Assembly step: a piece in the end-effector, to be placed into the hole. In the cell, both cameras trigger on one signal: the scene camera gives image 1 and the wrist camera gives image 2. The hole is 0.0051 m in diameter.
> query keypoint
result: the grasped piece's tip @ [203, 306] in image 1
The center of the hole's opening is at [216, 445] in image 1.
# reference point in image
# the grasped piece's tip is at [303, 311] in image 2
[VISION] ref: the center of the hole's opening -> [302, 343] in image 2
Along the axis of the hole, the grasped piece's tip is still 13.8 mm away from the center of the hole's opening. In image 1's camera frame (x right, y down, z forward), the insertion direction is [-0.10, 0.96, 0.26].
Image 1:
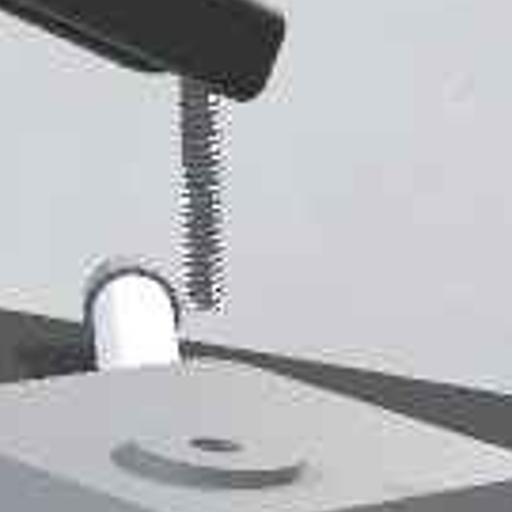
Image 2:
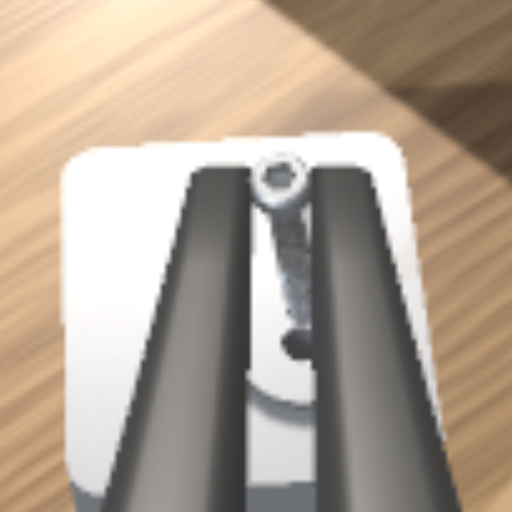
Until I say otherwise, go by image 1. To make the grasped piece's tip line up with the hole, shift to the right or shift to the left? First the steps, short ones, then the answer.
Tip at [203, 306], hole at [216, 445]
Gap along the axis ≈ 13.8 mm
Pushed straight in, it lands at [184, 449]
Its miss has a component of 30.7 px to the left
Scale that way ≈ 10.73 px/mm
Offset = 30.7 / 10.73 = 2.9 mm
Answer: Right

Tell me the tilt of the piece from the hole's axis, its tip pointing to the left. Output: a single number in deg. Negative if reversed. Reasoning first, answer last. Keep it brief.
Tip at [203, 306]
10 mm back along its center line: [201, 199]
If it were straight, that would be at [216, 200]
The difference has a component of 15.3 px to the left
At about 10.93 px/mm, that's 15.3 / 10.93 = 1.4 mm
Its upper end leans asin(1.4 / 10) = 8° that way, so its tip points to the right
Answer: -8

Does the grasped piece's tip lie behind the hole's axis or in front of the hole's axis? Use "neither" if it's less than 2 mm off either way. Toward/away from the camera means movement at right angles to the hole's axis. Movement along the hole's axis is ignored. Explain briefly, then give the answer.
Image 1: tip at [203, 306], hole at [216, 445]
Image 2: tip at [303, 311], hole at [302, 343]
Let g be the gap along the axis, d the offset away from image 1's camera, and s the offset to the right in image 1
s ≈ -2.9 mm
In image 1 it looks 12.6 mm out along the axis: 0.97 g + 0.25 d = 12.6
In image 2 it looks 0.1 mm across the axis (right is positive): -0.72 d + 0.69 s = 0.1
Solving: g = 13.7 mm, d = -2.9 mm
Answer: In front

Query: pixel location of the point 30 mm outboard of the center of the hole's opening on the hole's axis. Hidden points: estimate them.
[257, 132]

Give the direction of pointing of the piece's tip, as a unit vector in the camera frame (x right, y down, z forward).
[0.04, 0.96, 0.26]

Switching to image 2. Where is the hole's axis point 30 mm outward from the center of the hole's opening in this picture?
[304, 200]

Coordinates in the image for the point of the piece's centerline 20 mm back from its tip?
[288, 228]

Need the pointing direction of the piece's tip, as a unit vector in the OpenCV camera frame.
[0.09, 0.47, 0.88]

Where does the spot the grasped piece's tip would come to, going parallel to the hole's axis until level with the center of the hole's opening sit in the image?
[302, 371]

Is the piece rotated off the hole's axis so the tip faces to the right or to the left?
Right

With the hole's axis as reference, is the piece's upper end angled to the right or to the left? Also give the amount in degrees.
5 degrees left
